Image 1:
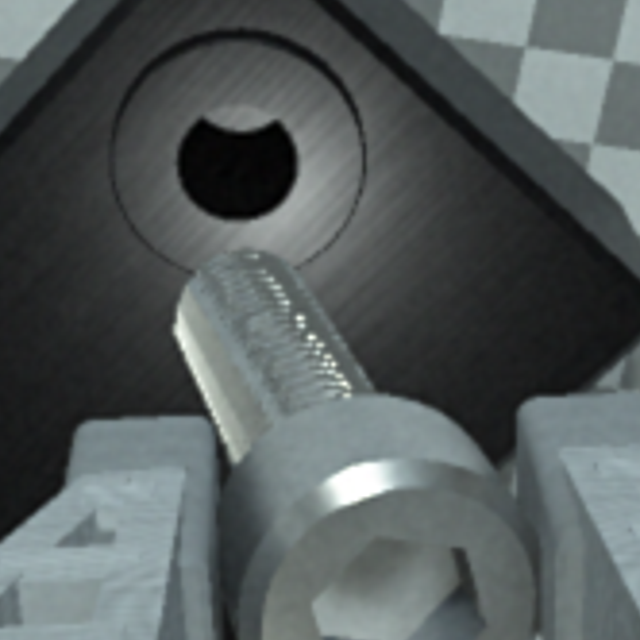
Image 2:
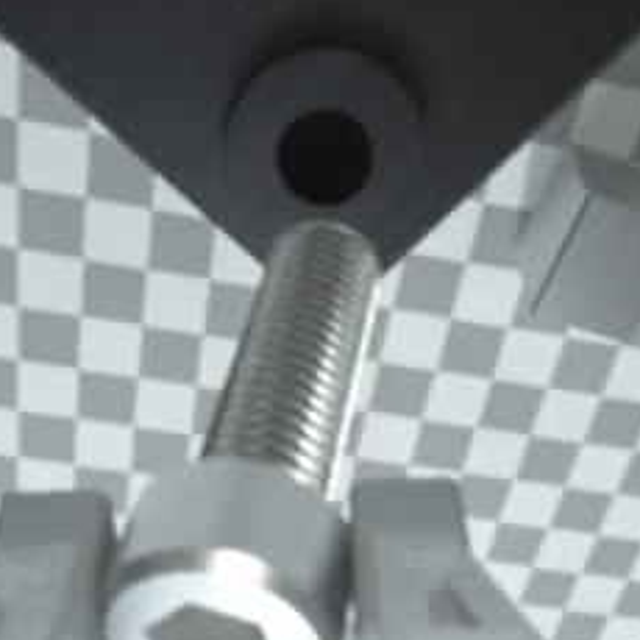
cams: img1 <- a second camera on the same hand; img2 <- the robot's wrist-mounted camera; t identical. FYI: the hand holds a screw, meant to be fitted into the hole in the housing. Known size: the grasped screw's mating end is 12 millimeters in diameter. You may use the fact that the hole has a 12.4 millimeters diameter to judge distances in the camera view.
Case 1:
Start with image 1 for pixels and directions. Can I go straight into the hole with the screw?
Not yet. Swing the screw's back end 10 degrees left and 5 degrees to the far side, pivoting on its tip. Shift the screw 0.8 mm left and 1.6 mm to the near side. Then push it straight in.
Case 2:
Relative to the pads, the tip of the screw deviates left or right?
left
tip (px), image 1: (243,313)
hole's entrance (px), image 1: (237,164)
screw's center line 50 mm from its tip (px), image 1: (385,587)
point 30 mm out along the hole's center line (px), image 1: (234,280)
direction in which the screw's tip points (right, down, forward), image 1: [-0.18, -0.34, 0.92]
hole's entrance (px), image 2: (324,158)
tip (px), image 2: (325,269)
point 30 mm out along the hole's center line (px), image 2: (331,269)
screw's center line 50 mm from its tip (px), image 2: (223,616)
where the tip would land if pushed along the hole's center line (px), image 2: (318,145)
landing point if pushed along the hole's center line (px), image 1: (245,179)
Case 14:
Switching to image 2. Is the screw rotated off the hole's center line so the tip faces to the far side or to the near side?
near side
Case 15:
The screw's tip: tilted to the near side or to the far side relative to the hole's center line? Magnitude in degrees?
near side, 4 degrees
